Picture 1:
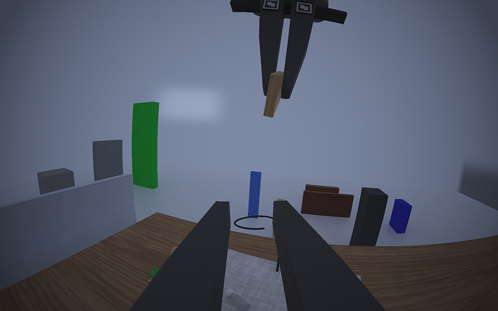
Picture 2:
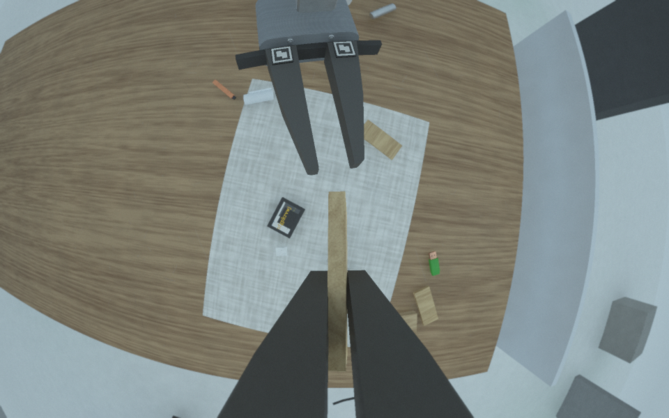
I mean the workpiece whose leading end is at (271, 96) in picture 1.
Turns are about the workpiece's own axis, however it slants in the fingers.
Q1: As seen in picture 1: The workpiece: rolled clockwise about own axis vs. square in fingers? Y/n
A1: Yes

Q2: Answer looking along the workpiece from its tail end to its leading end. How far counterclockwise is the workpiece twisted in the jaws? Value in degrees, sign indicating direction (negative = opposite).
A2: 4

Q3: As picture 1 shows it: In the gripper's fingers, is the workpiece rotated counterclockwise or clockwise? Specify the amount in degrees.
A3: Clockwise, 4°
